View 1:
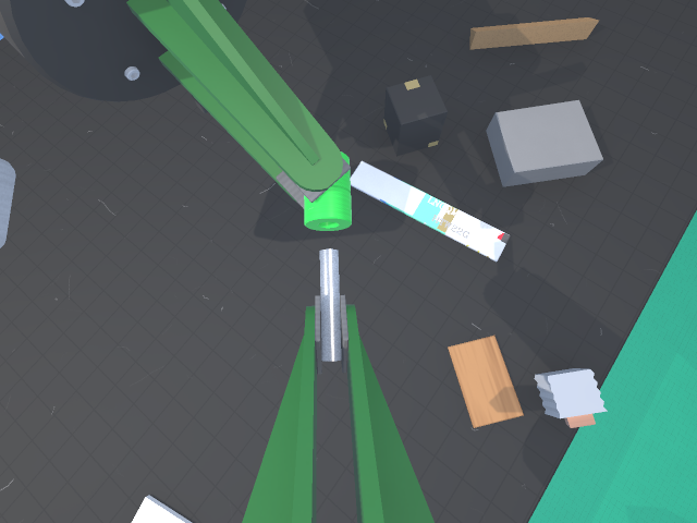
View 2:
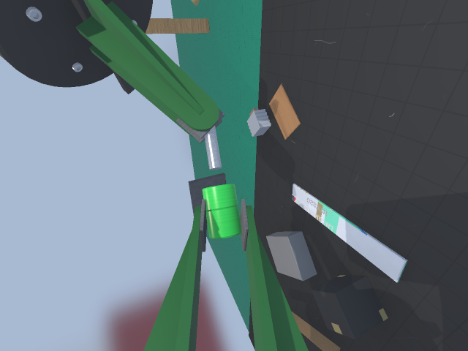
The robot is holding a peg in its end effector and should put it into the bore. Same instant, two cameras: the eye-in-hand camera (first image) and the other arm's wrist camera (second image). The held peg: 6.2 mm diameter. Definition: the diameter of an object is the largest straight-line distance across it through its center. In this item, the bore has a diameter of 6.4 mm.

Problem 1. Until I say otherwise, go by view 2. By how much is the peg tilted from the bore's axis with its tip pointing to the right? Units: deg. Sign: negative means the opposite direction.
0
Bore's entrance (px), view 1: (328, 225)
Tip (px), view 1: (329, 251)
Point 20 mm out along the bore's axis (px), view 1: (329, 283)
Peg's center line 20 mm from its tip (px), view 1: (330, 311)
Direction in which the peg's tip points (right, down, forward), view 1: [-0.03, -0.99, 0.17]
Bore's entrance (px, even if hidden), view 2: (218, 186)
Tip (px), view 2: (215, 168)
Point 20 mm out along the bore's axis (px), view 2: (212, 147)
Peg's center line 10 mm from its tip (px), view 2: (212, 149)
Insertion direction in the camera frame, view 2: [0.16, 0.98, -0.11]
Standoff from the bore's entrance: 9.0 mm
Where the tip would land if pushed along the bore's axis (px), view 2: (218, 186)
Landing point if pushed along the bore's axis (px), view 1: (328, 225)
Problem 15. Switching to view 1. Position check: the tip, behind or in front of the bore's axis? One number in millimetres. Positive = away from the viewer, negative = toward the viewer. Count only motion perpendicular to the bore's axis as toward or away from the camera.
0.0
